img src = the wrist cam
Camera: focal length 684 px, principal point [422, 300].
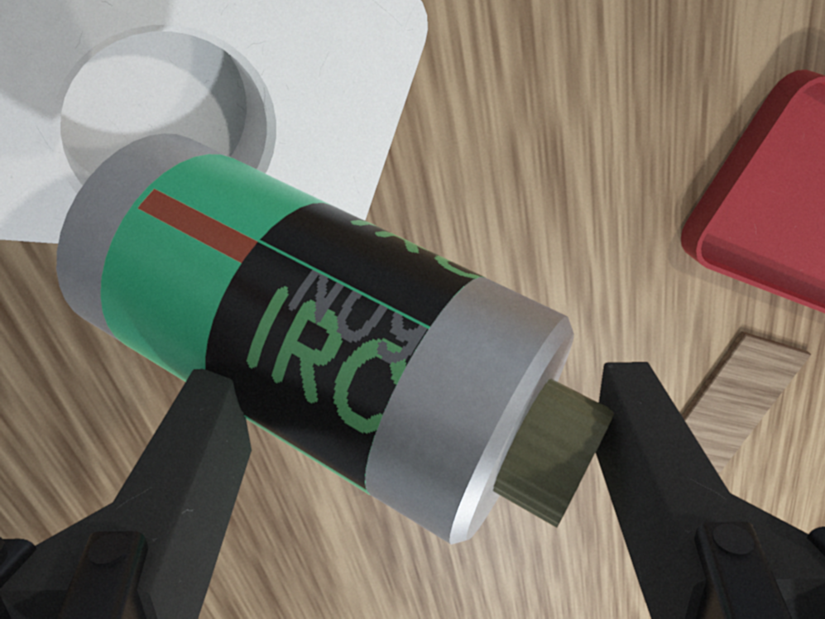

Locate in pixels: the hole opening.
[173, 137]
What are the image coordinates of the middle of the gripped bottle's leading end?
[141, 229]
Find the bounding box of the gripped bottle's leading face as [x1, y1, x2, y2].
[58, 140, 208, 313]
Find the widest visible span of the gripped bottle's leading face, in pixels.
189 px
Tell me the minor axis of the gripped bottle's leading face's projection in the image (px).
130 px
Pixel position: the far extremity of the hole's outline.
[211, 215]
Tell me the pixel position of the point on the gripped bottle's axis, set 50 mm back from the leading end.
[331, 331]
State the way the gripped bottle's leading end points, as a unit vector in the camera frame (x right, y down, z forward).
[-0.85, -0.43, 0.30]
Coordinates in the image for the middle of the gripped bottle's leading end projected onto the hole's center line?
[207, 190]
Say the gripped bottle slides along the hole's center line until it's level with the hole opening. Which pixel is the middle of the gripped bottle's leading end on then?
[115, 170]
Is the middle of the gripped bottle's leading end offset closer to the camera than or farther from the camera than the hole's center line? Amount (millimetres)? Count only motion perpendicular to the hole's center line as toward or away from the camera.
Farther, 2 mm
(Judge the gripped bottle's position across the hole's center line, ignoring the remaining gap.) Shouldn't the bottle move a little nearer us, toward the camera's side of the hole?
Yes
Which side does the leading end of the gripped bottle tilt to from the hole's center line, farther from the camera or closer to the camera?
Closer
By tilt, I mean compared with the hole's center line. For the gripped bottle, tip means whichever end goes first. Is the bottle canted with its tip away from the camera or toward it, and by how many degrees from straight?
Tip toward the camera, 17°
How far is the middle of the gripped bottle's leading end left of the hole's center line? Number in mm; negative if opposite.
16
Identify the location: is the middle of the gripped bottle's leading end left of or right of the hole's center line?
Left
